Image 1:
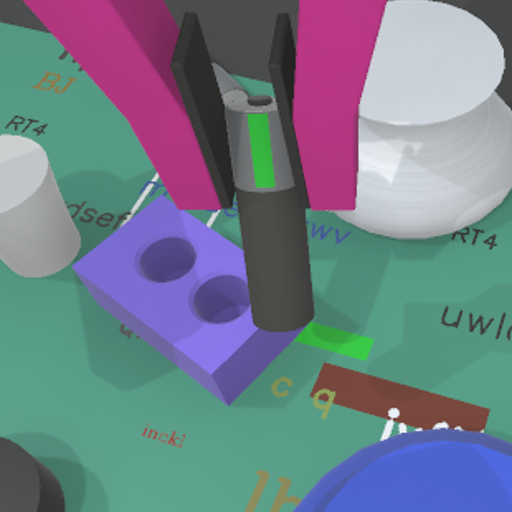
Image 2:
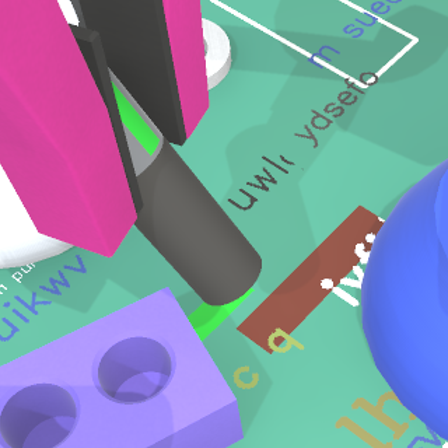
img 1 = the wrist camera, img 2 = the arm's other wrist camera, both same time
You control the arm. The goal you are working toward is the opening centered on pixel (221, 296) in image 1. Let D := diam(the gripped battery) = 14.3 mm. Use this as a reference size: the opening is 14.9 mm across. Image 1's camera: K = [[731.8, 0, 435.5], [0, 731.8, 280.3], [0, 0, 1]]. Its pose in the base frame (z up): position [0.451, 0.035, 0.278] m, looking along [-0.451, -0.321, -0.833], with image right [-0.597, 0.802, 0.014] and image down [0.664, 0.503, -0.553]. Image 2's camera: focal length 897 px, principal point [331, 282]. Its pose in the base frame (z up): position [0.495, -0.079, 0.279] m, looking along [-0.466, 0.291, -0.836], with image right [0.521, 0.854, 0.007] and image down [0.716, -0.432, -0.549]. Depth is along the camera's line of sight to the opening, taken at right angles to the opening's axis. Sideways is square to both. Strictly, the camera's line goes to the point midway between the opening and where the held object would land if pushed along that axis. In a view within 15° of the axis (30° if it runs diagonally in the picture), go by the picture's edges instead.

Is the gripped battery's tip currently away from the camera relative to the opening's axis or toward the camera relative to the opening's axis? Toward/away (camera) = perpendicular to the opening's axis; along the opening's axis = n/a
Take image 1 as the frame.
Toward

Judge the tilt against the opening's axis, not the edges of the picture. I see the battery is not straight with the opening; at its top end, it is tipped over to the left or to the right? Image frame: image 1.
It is tipped to the right.

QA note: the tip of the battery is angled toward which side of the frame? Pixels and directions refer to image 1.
Left

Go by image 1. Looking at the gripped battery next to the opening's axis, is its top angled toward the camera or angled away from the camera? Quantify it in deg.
Away, 28°
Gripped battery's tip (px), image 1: [283, 318]
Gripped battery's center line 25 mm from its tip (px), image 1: [272, 218]
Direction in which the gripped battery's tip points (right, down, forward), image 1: [0.00, 0.90, 0.44]
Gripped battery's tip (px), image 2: [232, 278]
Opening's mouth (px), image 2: [133, 366]
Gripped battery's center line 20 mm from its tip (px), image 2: [174, 210]
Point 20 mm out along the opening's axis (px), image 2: [114, 314]
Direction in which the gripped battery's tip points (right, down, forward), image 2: [0.46, 0.62, 0.63]
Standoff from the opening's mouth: 12.6 mm
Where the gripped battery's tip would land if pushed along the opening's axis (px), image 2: [237, 311]
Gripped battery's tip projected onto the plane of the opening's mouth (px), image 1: [291, 343]

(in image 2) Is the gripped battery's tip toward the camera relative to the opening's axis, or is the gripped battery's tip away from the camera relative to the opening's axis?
Away

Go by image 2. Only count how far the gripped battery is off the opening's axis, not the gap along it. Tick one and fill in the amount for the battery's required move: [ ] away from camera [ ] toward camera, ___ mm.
Toward camera, 6.5 mm
